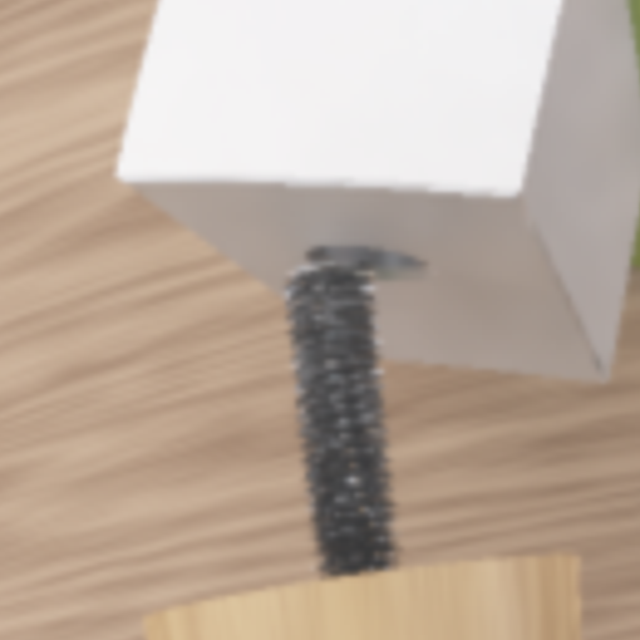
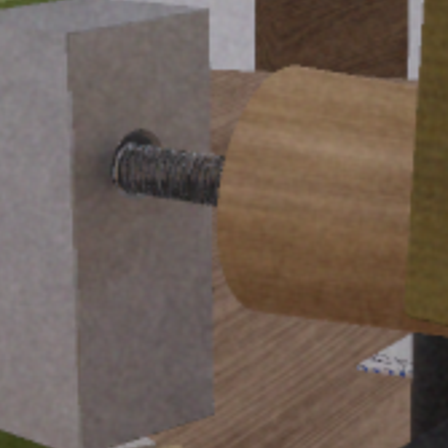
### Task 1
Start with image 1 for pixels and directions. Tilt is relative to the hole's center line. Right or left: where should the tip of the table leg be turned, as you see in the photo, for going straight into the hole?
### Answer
right
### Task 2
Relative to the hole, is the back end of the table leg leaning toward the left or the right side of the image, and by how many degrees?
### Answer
Toward the right side, 14.8 degrees
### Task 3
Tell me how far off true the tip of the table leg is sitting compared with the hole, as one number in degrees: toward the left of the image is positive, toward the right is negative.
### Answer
14.8°
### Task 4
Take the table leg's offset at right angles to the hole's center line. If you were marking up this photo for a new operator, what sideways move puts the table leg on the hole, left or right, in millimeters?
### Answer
Right, 2 mm
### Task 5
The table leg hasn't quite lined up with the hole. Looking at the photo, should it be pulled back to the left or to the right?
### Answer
It should be pulled back to the right.
